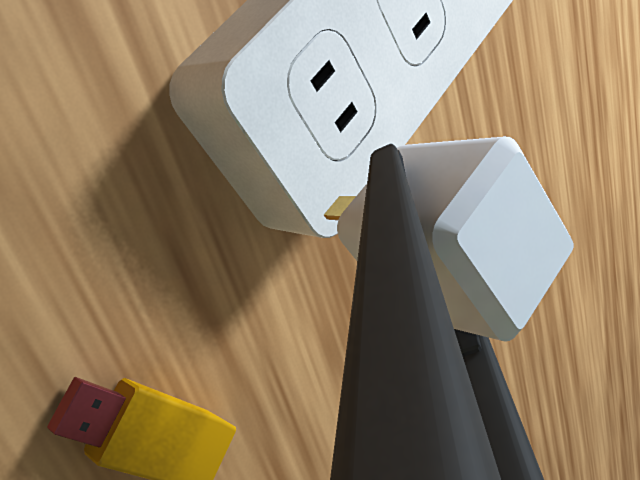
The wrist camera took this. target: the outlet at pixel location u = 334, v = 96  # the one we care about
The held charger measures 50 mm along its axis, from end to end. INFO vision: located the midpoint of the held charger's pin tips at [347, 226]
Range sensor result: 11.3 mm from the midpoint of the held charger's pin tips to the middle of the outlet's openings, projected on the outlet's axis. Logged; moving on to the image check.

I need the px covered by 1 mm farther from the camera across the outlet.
2.9
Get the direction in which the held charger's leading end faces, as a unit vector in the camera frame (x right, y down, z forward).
[-0.56, -0.07, 0.83]
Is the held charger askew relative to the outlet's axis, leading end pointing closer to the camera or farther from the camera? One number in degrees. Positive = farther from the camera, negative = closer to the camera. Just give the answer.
10
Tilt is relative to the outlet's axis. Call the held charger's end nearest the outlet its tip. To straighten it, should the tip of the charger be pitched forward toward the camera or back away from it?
The tip should be pitched forward toward the camera.
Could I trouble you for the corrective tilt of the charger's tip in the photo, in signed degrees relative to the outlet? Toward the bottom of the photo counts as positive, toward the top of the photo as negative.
-4°
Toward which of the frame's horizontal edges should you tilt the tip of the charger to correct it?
Toward the top edge
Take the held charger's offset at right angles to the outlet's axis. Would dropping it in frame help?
No
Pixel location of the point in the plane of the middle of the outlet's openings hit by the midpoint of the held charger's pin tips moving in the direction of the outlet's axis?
[314, 221]
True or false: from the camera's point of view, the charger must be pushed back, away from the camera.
True
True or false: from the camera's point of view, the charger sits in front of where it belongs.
True
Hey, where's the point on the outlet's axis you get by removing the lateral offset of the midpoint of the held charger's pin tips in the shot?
[368, 95]
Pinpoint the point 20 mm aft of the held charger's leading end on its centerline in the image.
[404, 231]
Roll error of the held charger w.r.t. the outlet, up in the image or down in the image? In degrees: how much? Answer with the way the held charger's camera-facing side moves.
0°
